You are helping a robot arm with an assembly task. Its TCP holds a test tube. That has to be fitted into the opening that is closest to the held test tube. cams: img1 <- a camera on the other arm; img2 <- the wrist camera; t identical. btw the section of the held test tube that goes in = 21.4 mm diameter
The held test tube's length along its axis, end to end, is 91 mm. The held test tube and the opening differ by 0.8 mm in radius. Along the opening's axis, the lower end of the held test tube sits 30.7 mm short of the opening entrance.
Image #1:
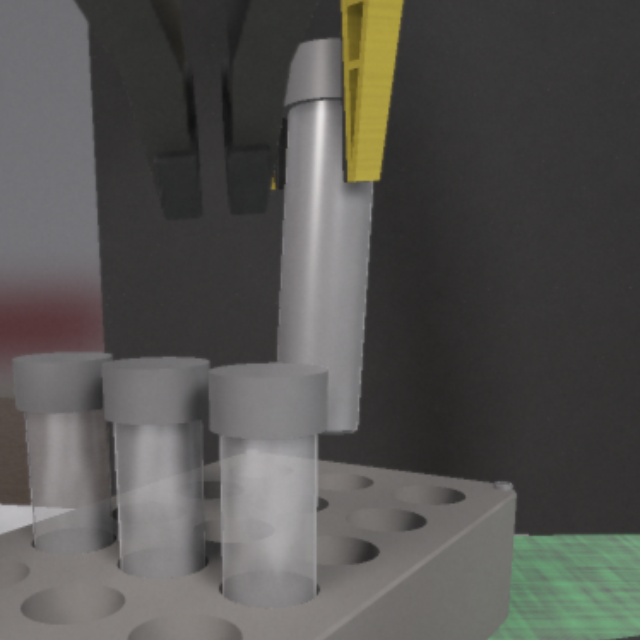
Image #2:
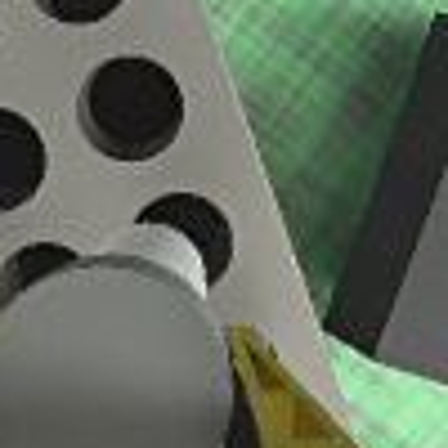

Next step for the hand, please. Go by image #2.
Tilt the test tube's rear end 3 deg right and 6 deg down in the image, pivoting on its tip. Move the test tube 7.1 mm right and 0.6 mm up in the image. Then guide it straight in.
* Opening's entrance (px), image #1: [334, 549]
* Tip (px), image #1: [315, 429]
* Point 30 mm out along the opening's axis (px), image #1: [335, 436]
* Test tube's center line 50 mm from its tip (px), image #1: [326, 230]
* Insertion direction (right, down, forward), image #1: [0.02, 0.97, 0.23]
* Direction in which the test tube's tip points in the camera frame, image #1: [-0.04, 0.99, 0.14]
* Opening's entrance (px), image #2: [180, 244]
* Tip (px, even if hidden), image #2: [147, 279]
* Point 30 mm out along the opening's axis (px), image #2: [185, 275]
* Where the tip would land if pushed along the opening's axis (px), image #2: [148, 247]
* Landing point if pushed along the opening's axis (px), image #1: [314, 543]

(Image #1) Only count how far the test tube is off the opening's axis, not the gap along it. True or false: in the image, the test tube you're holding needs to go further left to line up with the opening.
False
